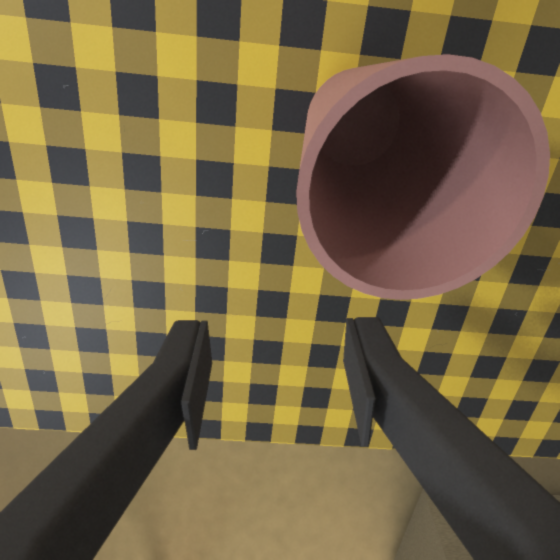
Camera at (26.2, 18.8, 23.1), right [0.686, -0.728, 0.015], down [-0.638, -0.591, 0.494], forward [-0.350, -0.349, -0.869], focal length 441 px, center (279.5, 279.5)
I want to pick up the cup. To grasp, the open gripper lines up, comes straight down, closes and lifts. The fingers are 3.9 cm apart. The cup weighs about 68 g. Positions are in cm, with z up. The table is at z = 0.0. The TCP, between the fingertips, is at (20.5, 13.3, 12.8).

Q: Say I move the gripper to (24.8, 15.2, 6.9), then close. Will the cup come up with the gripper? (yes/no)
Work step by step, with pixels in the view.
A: Open fingertips: (264, 142) and (373, 140)
Their height above the table: 6.9 cm
Way in: clear.
The fingers overlap it by 4.3 cm from their tips.
Width at the pads: 0.8 cm
Once gripped, the pads press on it about 10° from head-on.
Weight: about 68 g
Center of mass: (378, 146), 3.1 cm horizontally from the middle of where it's gripped
The pads can hold that.
Answer: yes

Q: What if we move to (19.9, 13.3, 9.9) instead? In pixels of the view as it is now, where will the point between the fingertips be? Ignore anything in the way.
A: (265, 300)

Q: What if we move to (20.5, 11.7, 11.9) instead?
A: (313, 350)
